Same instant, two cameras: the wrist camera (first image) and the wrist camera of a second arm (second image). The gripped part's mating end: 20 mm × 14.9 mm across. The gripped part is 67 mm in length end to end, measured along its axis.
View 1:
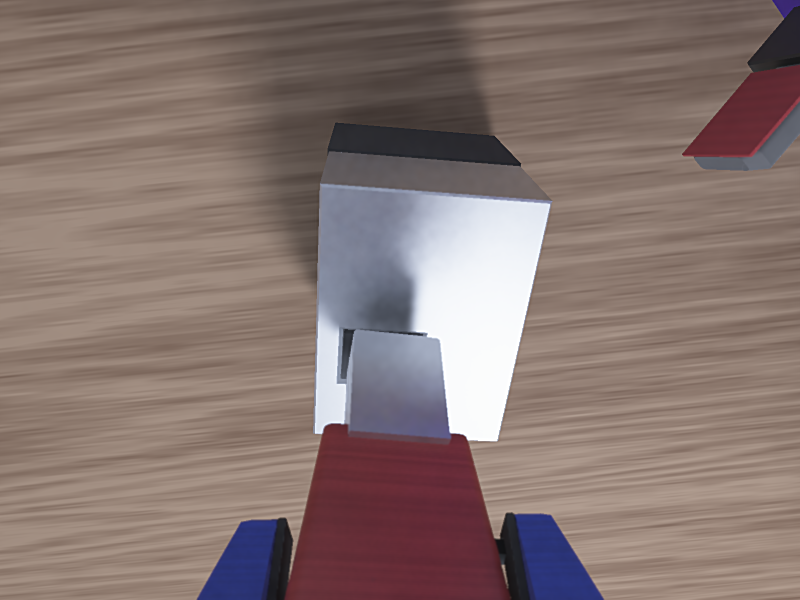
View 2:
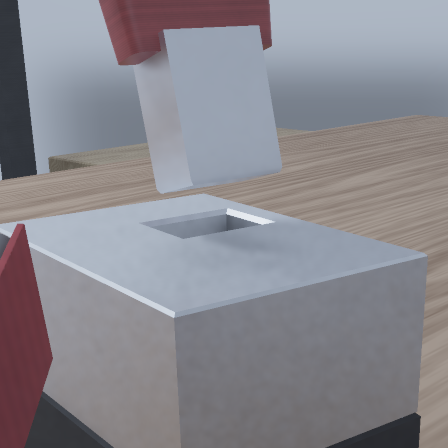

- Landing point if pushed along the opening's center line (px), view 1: (391, 333)
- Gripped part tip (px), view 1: (392, 353)
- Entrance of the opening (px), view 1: (381, 358)
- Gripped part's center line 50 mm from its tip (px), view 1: (396, 574)
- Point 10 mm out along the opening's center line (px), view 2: (205, 173)

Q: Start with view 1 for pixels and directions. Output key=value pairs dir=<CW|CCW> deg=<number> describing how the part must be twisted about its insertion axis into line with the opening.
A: dir=CCW deg=4.2
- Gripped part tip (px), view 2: (219, 183)
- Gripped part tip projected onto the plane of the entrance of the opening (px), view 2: (221, 230)

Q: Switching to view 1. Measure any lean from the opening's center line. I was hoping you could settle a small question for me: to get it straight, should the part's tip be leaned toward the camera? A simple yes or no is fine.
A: No
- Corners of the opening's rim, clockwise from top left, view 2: (144, 223), (226, 209), (269, 221), (184, 237)
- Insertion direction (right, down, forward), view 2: [0.01, 0.92, 0.38]
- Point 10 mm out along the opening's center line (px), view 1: (381, 381)
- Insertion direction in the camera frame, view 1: [-0.04, -0.46, 0.89]

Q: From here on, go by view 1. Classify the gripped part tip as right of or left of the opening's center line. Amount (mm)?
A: Right, 2.8 mm

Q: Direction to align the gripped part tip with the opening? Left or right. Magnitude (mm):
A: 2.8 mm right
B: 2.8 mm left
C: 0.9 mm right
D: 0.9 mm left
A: B

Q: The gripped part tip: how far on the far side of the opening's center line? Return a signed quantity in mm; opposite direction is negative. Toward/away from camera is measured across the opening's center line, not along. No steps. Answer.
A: -7.6

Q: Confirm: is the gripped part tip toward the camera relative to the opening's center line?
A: Yes
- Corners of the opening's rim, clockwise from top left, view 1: (342, 331), (423, 335), (417, 384), (340, 380)
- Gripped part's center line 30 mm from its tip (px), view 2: (191, 21)

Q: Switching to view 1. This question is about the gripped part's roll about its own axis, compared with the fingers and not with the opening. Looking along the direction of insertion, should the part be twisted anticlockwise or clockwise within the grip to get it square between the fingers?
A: anticlockwise

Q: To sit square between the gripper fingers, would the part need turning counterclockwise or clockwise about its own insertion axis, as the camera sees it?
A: Counterclockwise

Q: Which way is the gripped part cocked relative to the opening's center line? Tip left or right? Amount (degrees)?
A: Right, 1.6 deg
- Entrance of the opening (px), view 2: (206, 222)

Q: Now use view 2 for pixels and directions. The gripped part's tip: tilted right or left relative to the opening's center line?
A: Right

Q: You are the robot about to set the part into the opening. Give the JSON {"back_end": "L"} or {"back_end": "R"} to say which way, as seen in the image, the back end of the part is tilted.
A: {"back_end": "L"}
